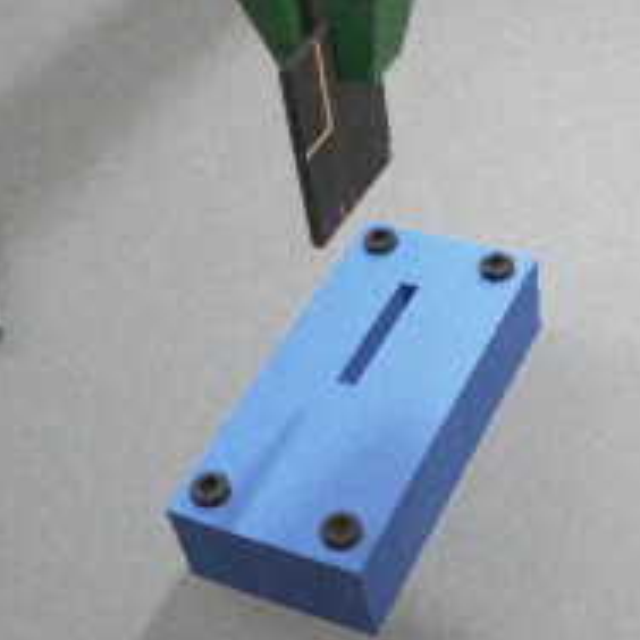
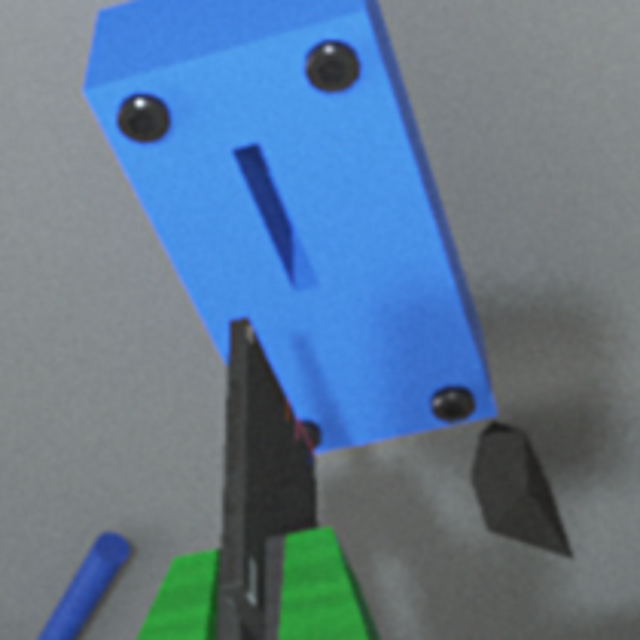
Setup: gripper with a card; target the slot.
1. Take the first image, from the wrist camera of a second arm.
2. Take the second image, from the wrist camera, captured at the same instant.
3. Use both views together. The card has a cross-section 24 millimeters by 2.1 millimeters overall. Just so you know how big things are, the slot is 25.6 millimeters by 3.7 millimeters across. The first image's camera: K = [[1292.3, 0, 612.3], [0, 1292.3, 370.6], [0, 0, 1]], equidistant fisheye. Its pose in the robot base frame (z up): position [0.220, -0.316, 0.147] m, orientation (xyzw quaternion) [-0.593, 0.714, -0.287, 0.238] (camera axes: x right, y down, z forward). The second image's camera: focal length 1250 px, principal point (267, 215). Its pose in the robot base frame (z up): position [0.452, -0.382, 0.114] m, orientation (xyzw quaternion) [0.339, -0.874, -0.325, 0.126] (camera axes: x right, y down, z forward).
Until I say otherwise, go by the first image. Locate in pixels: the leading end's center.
(354, 201)
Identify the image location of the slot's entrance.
(378, 332)
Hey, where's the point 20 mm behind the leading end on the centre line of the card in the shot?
(336, 95)
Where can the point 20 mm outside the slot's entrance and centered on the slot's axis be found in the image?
(363, 243)
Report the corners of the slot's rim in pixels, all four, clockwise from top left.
(400, 281), (419, 286), (355, 386), (335, 381)
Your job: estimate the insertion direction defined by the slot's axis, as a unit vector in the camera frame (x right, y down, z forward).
[0.00, 0.69, 0.72]
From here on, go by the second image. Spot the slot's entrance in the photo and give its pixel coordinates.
(277, 221)
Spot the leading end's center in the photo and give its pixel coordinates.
(274, 389)
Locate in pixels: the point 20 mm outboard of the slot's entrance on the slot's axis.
(279, 335)
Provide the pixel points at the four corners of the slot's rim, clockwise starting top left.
(230, 149), (259, 141), (320, 286), (294, 292)
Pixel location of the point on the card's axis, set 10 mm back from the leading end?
(274, 462)
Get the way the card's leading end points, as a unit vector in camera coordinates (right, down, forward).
[0.00, -0.65, 0.76]
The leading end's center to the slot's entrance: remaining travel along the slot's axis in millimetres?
28.3 mm
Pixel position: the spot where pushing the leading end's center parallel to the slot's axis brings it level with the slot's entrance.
(273, 220)
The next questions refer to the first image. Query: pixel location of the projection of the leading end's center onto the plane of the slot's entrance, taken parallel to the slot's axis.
(376, 330)
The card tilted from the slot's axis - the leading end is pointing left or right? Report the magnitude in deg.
0°
